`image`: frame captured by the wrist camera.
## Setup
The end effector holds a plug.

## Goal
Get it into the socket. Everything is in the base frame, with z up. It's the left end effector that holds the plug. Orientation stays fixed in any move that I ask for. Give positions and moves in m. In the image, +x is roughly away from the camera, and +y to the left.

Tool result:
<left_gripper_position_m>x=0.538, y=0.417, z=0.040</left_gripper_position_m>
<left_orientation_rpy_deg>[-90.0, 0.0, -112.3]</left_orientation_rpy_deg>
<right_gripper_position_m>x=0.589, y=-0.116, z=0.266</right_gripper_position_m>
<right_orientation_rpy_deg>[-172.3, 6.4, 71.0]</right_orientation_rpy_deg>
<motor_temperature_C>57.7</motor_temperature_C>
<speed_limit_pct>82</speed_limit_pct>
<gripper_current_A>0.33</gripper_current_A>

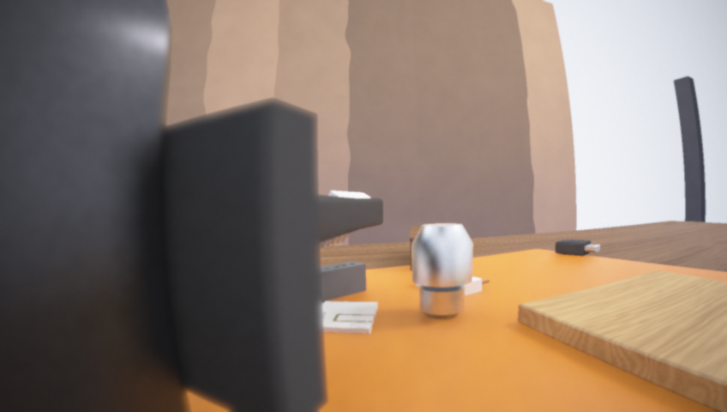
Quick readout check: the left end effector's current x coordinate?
0.538
